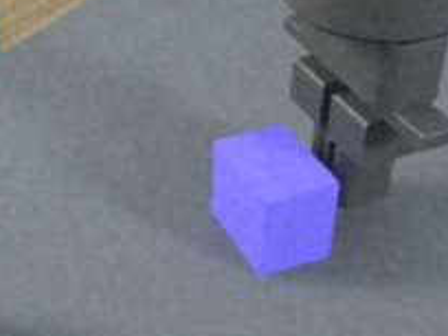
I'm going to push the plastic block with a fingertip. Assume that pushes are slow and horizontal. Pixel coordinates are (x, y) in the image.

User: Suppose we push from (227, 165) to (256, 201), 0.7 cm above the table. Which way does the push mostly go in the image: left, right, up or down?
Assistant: down

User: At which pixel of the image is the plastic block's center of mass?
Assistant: (271, 198)

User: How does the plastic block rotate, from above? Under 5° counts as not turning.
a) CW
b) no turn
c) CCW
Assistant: b
